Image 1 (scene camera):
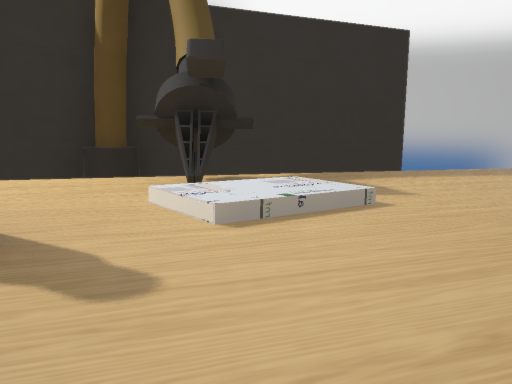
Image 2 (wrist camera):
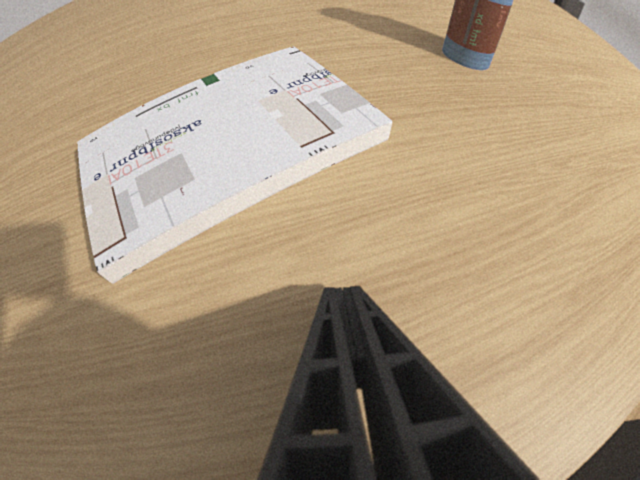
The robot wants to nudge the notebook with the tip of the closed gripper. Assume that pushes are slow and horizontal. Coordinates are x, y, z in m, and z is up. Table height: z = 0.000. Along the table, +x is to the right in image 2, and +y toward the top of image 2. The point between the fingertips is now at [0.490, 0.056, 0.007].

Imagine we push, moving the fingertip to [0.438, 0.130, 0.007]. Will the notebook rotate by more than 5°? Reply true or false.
false

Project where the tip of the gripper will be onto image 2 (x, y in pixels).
[222, 142]

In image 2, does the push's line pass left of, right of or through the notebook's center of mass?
Through it

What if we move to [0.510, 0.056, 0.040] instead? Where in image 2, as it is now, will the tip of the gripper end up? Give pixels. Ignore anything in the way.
[433, 255]

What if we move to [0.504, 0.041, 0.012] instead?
[389, 341]
